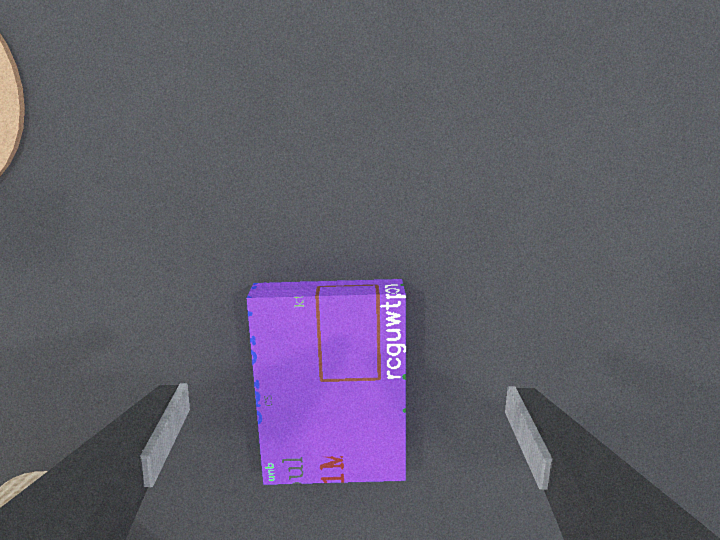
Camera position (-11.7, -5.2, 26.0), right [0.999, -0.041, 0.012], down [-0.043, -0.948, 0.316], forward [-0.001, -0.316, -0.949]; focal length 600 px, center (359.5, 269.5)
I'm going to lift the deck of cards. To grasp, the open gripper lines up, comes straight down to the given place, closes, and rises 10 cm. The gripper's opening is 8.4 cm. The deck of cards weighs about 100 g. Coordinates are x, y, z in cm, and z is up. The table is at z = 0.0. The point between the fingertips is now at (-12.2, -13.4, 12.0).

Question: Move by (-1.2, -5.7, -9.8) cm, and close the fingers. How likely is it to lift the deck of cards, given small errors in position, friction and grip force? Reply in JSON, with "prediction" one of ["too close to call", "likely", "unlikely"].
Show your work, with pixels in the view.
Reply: Open fingertips: (236, 397) and (423, 399)
Their height above the table: 2.2 cm
Way in: clear.
Between the pads: nothing. They close 0.3 cm short of it.
Answer: {"prediction": "unlikely"}

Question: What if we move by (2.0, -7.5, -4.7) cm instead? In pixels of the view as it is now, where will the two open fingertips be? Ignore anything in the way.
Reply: (298, 505) and (520, 506)

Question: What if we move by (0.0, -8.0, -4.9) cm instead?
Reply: (249, 512) and (467, 514)

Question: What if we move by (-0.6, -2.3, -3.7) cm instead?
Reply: (207, 400) and (457, 402)

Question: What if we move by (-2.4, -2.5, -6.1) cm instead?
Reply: (176, 375) and (400, 377)

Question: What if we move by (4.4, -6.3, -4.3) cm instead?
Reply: (363, 483) and (592, 485)

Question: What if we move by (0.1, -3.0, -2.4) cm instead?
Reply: (224, 439) and (487, 441)

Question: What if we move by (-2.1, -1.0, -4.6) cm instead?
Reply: (165, 357) and (411, 359)

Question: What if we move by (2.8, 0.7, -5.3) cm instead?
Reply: (308, 294) and (551, 297)
